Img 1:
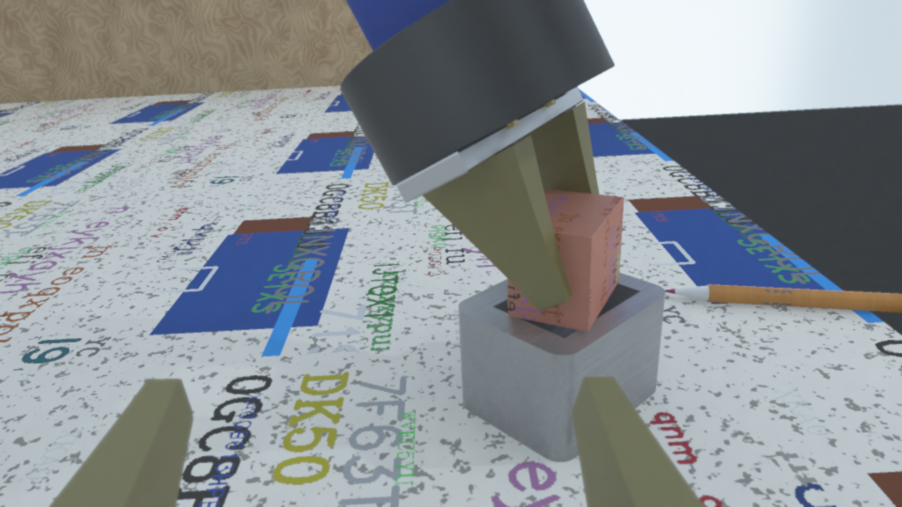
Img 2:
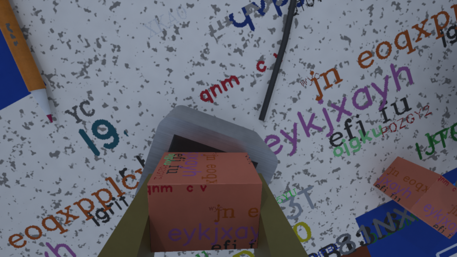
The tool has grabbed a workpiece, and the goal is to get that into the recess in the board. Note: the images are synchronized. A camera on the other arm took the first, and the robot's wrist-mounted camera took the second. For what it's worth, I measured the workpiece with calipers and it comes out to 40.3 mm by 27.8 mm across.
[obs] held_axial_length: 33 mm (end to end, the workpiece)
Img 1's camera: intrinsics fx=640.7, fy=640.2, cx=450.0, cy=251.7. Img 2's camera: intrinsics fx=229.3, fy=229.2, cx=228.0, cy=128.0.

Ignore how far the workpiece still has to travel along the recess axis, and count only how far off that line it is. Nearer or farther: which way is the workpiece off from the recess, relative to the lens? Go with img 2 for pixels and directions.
Farther
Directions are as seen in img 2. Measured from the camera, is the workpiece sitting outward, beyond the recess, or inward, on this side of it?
Outward
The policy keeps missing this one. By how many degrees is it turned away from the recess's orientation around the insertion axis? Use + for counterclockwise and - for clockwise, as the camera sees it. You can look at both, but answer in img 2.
19.5°
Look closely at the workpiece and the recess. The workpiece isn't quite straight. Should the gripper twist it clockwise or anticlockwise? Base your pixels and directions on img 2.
clockwise
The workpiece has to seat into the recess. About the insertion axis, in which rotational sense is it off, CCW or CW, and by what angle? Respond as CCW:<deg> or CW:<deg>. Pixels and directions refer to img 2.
CCW:19.5
